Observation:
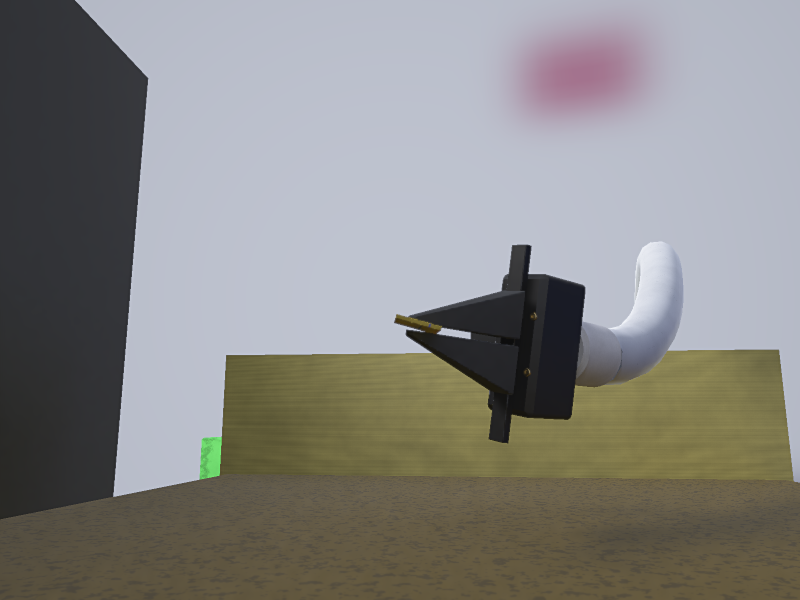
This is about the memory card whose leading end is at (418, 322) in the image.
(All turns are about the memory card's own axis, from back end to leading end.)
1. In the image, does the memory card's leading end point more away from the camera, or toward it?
toward
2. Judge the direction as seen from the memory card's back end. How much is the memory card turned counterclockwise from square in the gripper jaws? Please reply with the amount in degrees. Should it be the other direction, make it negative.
8
